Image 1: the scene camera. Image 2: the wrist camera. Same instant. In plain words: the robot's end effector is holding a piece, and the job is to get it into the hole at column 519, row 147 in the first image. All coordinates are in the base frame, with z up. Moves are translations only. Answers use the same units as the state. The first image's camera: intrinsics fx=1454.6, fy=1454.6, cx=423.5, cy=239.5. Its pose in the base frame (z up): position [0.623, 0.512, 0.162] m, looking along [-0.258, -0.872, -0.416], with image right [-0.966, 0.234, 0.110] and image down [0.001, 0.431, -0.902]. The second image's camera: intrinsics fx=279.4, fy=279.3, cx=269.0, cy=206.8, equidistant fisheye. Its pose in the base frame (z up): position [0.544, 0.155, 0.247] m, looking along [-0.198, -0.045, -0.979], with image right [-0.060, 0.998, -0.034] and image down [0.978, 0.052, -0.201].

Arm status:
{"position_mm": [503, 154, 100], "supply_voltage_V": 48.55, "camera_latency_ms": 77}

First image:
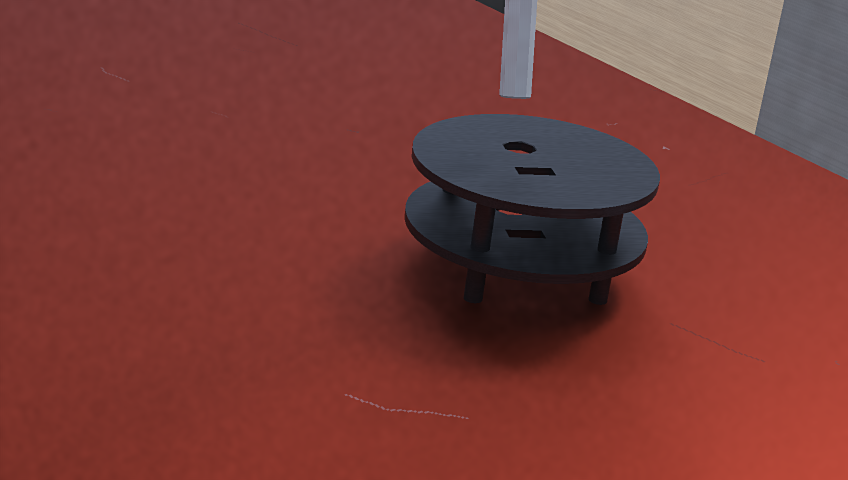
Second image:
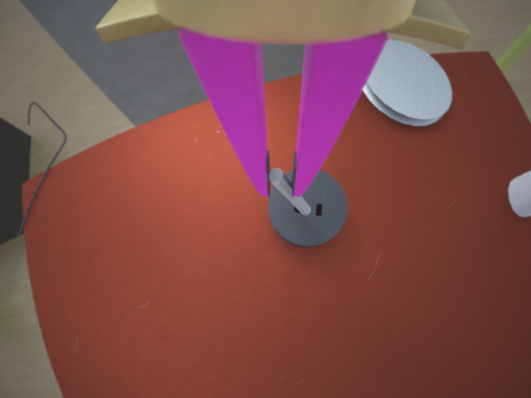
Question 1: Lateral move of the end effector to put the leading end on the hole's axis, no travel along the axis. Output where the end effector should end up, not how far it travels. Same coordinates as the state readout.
[498, 150, 100]

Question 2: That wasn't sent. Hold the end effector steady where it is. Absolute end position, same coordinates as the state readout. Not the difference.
[503, 154, 100]
